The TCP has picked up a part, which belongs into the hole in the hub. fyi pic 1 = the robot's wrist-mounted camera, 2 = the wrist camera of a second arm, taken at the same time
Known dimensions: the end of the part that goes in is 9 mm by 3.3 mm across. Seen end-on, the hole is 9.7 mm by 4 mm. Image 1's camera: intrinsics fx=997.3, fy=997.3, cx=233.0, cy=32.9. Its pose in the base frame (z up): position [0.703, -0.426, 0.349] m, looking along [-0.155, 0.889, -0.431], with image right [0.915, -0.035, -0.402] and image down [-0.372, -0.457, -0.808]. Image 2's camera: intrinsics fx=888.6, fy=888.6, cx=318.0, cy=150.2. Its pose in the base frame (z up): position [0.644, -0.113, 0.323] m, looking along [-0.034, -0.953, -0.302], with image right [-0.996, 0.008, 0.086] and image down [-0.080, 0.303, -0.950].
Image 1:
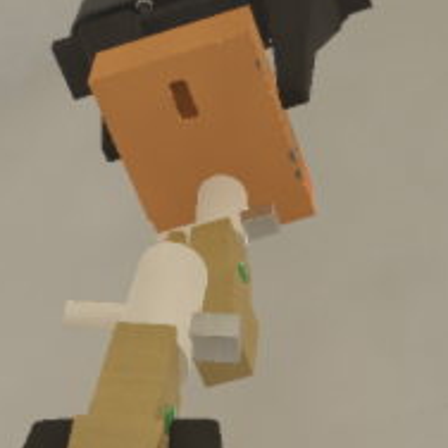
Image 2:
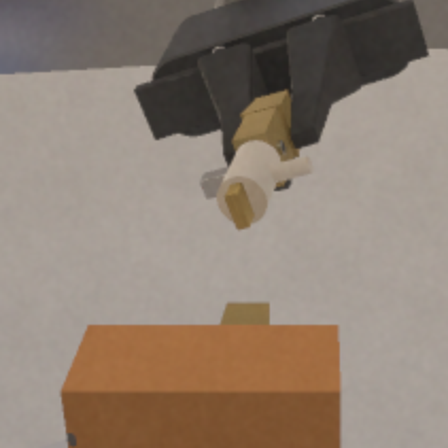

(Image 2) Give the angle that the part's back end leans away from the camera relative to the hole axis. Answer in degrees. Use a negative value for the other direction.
-1
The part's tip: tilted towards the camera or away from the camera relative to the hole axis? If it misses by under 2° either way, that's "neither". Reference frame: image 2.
neither
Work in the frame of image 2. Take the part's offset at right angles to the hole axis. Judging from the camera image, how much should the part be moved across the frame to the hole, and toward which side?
2.1 mm toward the right
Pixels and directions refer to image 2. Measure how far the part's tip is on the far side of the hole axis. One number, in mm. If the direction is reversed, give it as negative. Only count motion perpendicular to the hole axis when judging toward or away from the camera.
0.5
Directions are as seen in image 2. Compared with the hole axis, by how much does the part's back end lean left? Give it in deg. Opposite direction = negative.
-6
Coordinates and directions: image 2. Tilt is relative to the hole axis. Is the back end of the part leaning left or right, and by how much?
Right, 6°
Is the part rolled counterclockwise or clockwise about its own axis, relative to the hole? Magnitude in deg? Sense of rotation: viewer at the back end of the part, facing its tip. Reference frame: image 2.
18° clockwise
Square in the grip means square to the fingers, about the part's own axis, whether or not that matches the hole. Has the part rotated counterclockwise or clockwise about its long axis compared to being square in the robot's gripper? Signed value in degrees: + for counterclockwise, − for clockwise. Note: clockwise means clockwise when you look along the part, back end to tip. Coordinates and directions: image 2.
0
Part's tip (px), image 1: (178,252)
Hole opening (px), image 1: (183,100)
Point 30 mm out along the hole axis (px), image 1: (176,168)
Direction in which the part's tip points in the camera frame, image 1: [0.11, -0.41, 0.91]
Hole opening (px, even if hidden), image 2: (218,384)
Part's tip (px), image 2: (237,212)
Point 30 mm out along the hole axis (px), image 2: (235,282)
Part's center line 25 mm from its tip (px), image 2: (257,165)
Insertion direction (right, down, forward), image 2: [0.00, 0.39, -0.92]
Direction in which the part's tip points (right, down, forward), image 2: [-0.11, 0.39, -0.91]
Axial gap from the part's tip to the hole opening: 59.2 mm
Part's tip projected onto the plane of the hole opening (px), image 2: (205,384)
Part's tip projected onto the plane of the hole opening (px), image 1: (192,98)
